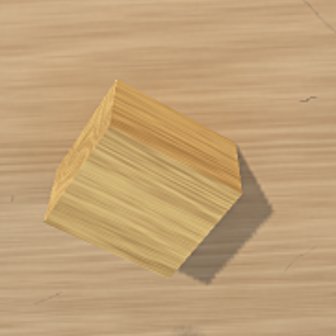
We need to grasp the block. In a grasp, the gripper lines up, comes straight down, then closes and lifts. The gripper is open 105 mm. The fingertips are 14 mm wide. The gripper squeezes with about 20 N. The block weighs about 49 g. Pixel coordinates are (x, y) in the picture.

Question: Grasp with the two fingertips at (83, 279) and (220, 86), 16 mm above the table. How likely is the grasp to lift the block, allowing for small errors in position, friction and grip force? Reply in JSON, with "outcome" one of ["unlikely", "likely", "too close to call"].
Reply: {"outcome": "likely"}
